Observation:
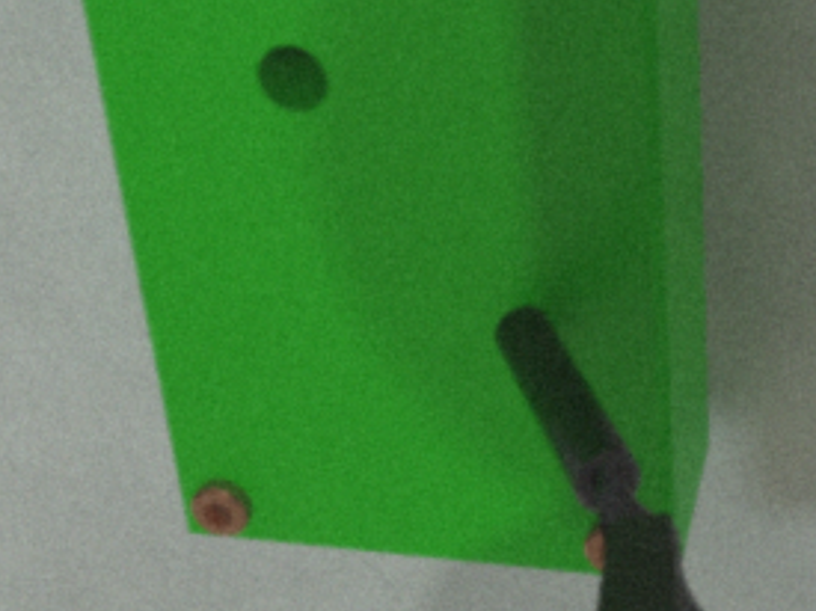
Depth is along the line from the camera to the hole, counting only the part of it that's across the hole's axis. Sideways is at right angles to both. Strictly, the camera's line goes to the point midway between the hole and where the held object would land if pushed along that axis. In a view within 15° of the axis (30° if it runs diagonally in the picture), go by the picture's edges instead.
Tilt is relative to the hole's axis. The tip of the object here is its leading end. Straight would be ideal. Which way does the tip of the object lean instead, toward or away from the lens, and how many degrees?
Away from the lens, 22°
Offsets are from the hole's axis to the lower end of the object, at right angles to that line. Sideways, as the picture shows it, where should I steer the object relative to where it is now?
Further left
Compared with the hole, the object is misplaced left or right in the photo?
Right
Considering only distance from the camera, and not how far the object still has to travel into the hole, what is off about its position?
It is too far from the camera
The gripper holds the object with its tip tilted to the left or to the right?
The tip is tilted to the left.
